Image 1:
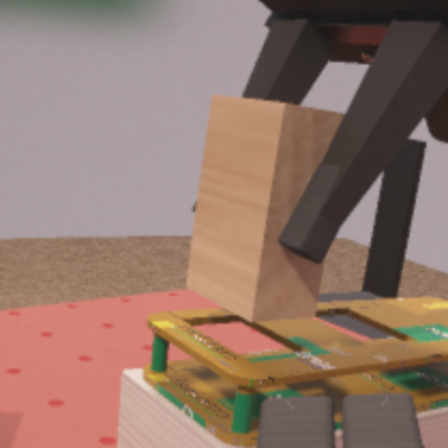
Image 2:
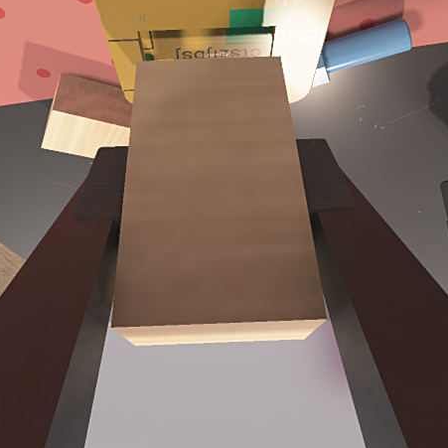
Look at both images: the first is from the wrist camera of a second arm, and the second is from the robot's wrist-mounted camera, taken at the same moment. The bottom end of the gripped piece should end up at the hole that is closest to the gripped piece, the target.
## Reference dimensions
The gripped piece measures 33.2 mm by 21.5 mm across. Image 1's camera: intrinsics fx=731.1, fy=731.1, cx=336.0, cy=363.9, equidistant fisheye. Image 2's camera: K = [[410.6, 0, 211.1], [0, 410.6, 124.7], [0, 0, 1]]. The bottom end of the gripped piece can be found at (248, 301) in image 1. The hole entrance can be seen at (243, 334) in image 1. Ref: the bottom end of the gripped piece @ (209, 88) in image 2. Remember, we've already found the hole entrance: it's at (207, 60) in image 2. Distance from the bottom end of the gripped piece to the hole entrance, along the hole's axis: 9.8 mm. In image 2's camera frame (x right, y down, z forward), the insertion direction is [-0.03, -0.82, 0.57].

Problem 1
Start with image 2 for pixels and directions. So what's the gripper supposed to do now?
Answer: It's lined up and straight, so guide it straight in.
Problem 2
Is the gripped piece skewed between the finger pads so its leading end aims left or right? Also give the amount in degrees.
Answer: 0 degrees
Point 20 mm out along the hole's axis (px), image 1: (253, 266)
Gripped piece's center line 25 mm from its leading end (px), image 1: (261, 214)
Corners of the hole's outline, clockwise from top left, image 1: (180, 318), (241, 314), (310, 351), (245, 358)
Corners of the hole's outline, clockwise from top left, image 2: (137, 31), (276, 25), (267, 84), (150, 89)
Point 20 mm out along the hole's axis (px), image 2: (210, 121)
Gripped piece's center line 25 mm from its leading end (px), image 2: (213, 177)
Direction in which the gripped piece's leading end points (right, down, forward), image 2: [-0.03, -0.82, 0.57]
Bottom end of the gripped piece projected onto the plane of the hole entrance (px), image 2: (208, 60)
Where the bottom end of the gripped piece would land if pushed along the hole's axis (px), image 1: (243, 334)
